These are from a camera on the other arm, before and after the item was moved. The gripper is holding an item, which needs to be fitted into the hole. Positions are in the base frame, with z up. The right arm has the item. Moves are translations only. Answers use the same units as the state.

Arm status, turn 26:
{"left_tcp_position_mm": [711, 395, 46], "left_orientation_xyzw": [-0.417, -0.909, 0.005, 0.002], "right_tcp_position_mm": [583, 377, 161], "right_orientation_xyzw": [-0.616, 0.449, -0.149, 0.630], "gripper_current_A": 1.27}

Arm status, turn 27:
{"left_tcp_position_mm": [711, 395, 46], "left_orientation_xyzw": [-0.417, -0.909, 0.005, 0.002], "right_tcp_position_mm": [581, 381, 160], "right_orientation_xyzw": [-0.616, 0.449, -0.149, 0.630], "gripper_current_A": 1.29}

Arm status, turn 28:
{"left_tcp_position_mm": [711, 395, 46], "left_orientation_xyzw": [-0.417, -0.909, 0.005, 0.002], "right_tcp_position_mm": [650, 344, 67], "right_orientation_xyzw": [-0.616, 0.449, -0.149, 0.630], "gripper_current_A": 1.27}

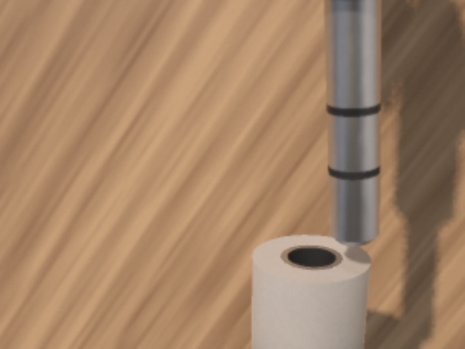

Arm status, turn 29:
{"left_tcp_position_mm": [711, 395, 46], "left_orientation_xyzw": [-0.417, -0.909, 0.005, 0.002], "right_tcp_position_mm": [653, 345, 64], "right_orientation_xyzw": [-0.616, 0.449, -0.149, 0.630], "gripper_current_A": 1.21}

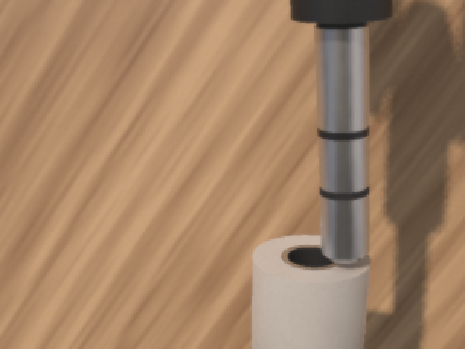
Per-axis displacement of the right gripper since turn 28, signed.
[3, 1, -3]
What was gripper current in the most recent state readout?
1.21 A
